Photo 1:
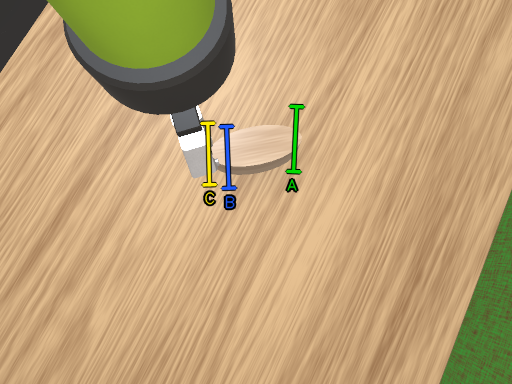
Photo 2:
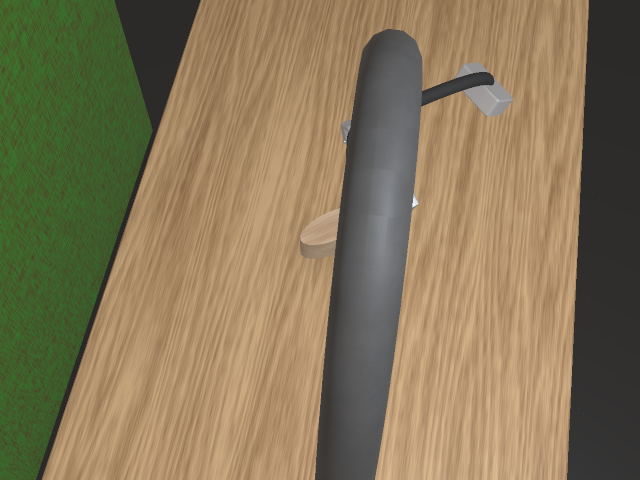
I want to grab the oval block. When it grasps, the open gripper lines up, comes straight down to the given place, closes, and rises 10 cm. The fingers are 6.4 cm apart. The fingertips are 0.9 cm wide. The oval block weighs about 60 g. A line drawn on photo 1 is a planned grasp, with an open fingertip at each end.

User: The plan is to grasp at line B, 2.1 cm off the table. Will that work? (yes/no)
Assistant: yes
